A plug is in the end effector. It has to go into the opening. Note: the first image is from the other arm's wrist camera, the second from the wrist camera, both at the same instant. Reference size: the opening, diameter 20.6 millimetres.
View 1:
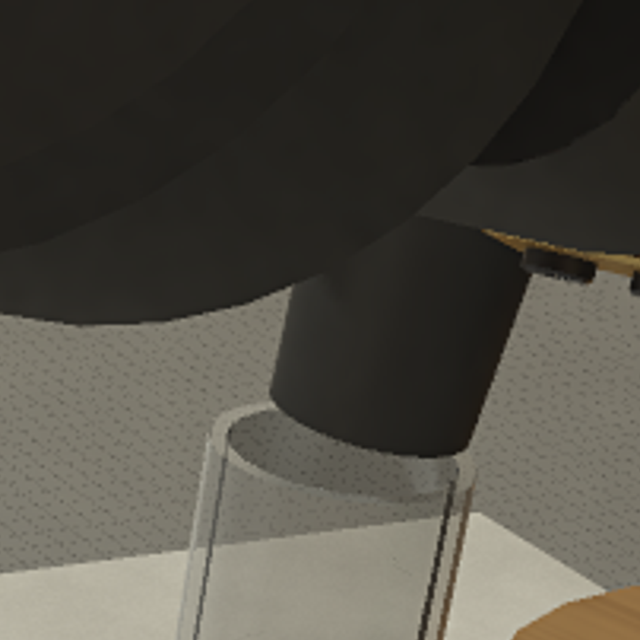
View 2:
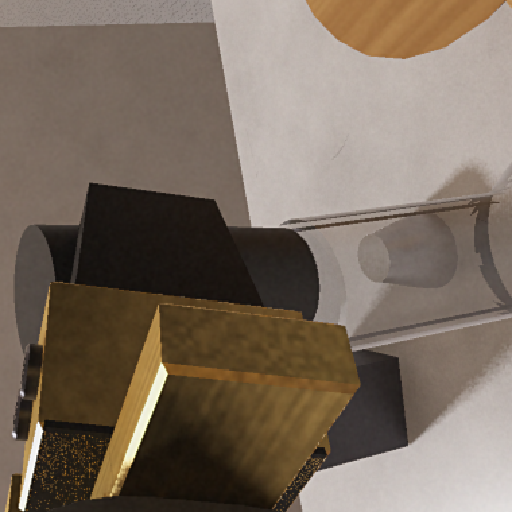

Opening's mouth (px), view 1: [342, 450]
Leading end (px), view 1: [369, 415]
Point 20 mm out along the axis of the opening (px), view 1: [382, 232]
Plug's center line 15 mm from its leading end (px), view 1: [416, 253]
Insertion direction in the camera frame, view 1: [-0.10, 0.88, 0.46]
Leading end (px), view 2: [286, 281]
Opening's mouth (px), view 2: [302, 288]
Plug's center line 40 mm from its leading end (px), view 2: [62, 296]
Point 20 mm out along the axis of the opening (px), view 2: [199, 305]
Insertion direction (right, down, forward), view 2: [0.93, -0.09, 0.36]
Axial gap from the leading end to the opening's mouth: 3.6 mm
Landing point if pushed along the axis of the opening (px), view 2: [303, 278]
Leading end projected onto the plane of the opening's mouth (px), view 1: [362, 452]
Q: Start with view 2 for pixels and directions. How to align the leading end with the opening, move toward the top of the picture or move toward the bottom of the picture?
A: Down
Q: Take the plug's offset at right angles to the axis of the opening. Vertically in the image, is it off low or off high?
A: High
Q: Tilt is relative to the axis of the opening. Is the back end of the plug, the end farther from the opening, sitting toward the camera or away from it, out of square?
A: Toward the camera
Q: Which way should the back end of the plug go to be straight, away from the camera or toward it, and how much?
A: Away from the camera, 3 degrees.
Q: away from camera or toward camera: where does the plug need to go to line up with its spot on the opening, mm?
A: away from camera, 0.9 mm
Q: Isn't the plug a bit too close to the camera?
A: Yes
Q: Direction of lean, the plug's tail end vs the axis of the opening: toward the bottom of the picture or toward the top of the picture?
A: Up
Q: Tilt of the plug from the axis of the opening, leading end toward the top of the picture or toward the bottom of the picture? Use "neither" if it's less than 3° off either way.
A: Down
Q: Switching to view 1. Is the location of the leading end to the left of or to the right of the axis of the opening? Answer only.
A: Right
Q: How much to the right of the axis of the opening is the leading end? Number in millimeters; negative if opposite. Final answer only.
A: +1.8
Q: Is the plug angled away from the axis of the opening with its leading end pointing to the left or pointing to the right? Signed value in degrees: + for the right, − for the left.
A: -5
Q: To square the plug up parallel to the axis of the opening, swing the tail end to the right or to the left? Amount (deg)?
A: Left, 5°
